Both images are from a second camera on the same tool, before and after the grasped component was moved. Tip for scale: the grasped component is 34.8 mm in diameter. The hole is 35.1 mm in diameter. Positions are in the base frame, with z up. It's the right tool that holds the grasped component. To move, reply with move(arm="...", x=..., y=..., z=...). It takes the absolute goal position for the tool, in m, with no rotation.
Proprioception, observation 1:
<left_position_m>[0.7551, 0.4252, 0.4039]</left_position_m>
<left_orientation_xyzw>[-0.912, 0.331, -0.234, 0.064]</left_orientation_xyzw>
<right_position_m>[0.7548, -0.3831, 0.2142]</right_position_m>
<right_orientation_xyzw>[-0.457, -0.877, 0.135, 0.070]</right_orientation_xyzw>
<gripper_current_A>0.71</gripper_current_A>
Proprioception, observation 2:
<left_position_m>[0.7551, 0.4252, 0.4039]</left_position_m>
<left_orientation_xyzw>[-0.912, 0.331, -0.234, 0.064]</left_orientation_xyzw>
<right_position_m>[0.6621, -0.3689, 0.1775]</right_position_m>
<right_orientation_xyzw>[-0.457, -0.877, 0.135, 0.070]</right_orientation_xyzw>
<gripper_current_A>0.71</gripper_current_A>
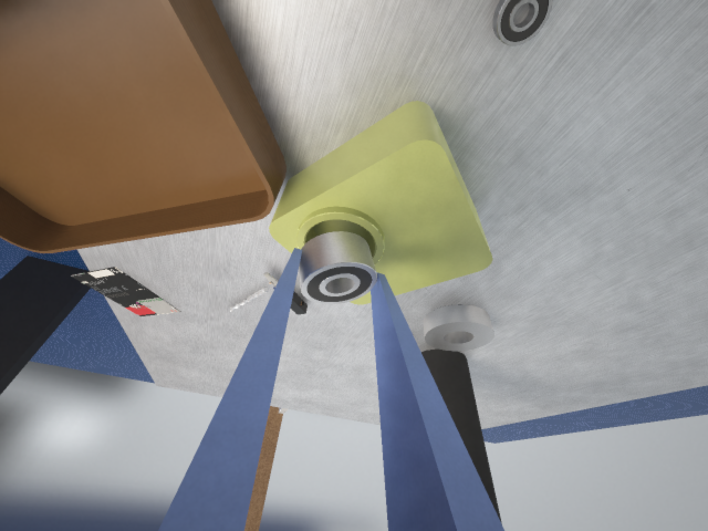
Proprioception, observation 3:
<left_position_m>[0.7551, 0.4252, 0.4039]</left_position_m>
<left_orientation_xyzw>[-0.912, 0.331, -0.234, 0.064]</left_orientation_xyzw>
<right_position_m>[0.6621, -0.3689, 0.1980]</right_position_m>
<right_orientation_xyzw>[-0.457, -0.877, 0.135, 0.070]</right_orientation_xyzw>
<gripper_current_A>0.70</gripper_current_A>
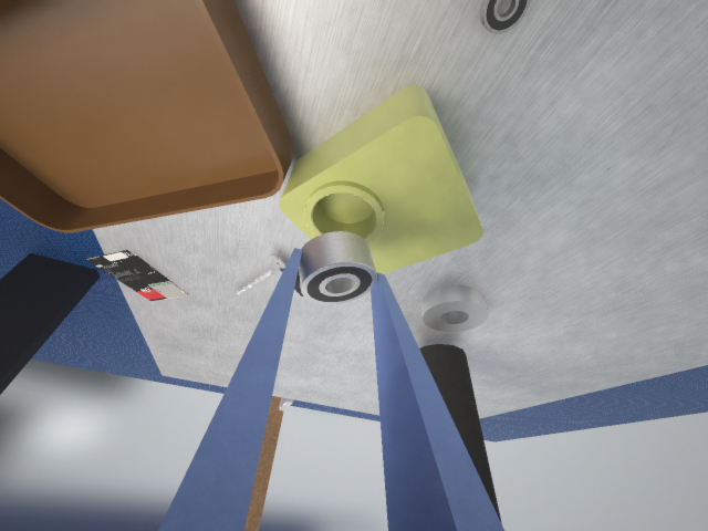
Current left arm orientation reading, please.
[-0.912, 0.331, -0.234, 0.064]
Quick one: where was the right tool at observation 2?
[0.6621, -0.3689, 0.1775]
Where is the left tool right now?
[0.7551, 0.4252, 0.4039]
